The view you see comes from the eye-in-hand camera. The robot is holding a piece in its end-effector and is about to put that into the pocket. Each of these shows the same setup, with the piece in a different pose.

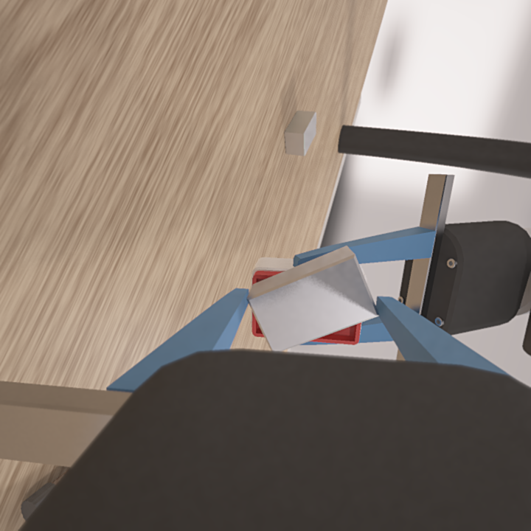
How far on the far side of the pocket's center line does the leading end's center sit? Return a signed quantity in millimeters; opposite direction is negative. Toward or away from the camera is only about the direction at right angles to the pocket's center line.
-11.4
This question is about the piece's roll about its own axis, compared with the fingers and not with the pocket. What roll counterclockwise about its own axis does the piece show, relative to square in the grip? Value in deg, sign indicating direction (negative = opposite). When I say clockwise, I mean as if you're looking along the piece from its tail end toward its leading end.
25.9
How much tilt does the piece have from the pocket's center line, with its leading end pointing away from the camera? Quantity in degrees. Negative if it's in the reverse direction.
6.0
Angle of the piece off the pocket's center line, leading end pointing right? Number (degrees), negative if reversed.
-2.0
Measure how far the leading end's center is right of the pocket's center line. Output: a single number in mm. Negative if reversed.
1.6
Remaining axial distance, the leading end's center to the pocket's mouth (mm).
3.3 mm

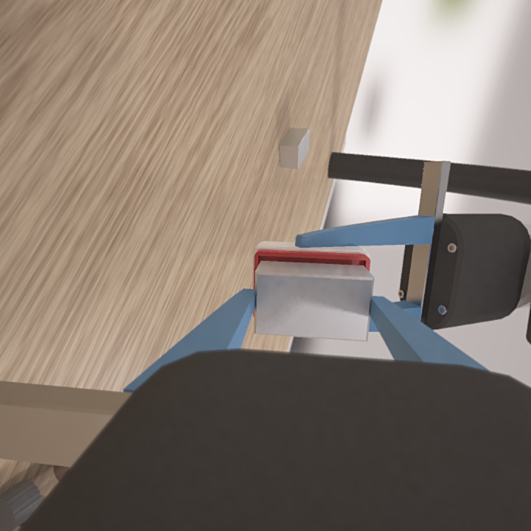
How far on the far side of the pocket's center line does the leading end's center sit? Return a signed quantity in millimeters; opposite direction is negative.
0.0
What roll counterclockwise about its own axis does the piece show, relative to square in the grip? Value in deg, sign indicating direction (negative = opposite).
0.0
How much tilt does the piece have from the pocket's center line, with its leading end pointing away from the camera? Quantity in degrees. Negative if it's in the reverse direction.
0.0
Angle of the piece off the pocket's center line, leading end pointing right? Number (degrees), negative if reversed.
0.0
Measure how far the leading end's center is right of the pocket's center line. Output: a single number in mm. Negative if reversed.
0.0
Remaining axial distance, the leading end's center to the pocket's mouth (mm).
2.3 mm

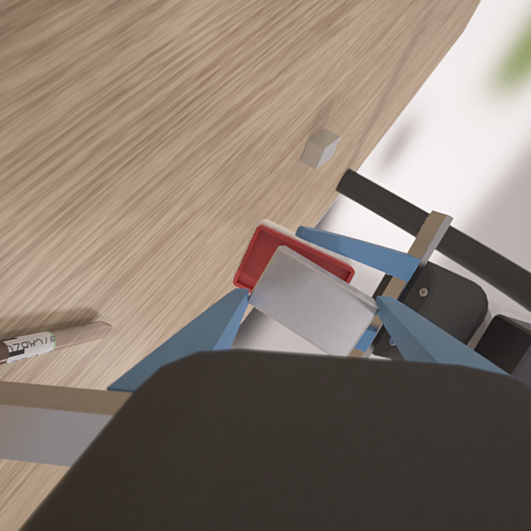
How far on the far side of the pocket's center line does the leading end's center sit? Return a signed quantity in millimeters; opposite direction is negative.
5.9
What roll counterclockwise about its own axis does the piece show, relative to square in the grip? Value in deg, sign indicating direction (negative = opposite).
-28.2
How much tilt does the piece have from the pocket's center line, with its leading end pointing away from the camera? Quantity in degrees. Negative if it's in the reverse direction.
8.4
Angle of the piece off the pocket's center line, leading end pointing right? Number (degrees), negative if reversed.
4.9
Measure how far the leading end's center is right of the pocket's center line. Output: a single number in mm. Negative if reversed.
9.1
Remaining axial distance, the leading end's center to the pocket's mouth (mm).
Hard to tell when looking along the axis: probably 2 to 19 mm. A look from the side would help.

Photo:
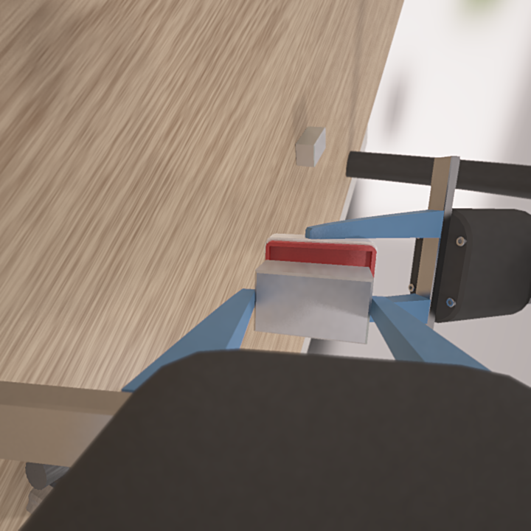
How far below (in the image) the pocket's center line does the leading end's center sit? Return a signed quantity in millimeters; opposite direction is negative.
3.0
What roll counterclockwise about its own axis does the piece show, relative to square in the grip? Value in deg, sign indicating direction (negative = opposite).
0.0
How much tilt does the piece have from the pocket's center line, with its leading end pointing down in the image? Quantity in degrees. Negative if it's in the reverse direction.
0.1
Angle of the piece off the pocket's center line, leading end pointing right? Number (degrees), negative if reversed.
3.4
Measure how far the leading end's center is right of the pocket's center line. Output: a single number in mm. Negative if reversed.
-1.5
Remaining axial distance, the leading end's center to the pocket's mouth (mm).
Hard to tell when looking along the axis: probably 1 to 18 mm. A look from the side would help.

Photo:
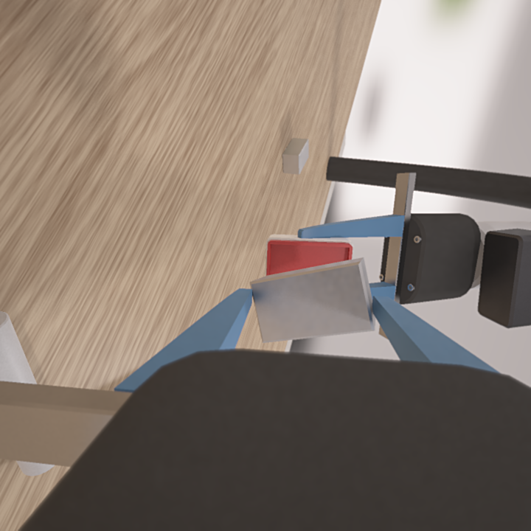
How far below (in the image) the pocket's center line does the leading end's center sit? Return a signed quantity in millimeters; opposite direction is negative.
-1.0
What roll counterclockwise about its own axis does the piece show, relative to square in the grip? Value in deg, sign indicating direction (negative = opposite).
15.0
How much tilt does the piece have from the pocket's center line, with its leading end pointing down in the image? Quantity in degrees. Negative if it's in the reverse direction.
6.1
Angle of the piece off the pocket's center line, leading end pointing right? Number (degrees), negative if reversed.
14.1
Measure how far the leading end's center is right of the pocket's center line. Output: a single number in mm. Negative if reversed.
2.7
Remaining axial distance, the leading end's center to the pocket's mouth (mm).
Hard to tell when looking along the axis: probably 43 to 65 mm. A look from the side would help.
